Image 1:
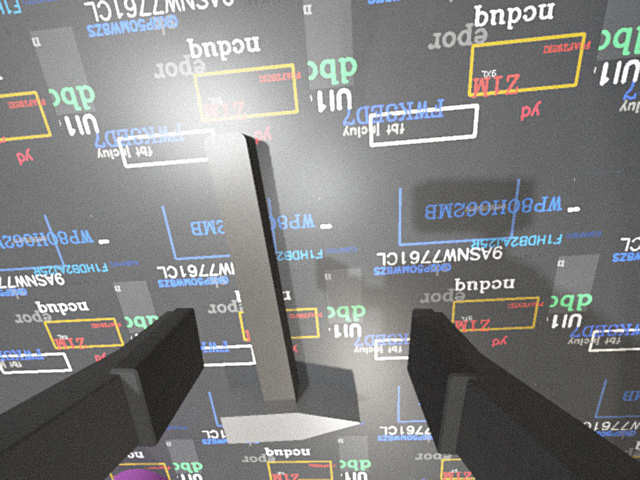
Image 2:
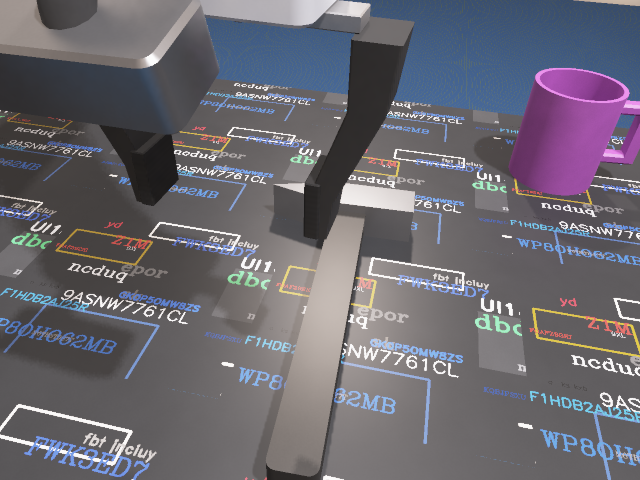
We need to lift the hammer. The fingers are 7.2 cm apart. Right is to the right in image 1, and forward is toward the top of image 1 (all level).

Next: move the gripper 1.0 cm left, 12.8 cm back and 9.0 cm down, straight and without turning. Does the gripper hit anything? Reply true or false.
true
